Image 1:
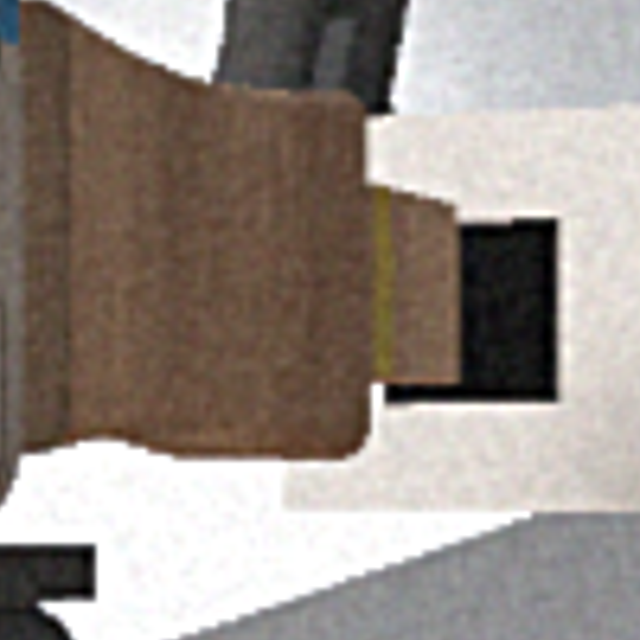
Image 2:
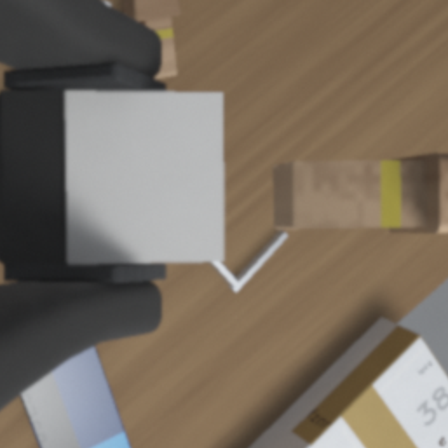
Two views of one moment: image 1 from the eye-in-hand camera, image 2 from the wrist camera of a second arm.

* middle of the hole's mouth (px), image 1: x=470, y=312
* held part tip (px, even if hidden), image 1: x=373, y=295
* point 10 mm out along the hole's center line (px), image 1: x=420, y=304
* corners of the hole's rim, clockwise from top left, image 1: x=386, y=227, x=556, y=222, x=557, y=398, x=387, y=400
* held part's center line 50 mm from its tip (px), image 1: x=17, y=241
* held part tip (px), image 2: x=282, y=196
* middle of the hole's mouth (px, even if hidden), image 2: x=203, y=181
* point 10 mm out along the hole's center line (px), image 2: x=273, y=180
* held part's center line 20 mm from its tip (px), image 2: x=417, y=194
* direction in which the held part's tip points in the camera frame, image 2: [-0.99, 0.02, -0.17]
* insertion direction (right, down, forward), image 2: [-0.99, 0.01, -0.17]
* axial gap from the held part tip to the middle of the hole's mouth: 11 mm
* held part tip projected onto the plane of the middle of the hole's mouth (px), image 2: x=204, y=196
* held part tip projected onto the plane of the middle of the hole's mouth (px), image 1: x=432, y=304

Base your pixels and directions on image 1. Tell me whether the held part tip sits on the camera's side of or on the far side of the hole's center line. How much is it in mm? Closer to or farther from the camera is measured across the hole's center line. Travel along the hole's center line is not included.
far side, 2 mm

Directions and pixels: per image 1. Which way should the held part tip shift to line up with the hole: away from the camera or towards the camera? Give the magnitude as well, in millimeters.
towards, 2 mm

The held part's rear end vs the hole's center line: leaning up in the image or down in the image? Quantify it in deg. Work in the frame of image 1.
0.0°

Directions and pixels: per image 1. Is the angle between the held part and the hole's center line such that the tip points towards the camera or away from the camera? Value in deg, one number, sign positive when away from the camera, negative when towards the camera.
0.2
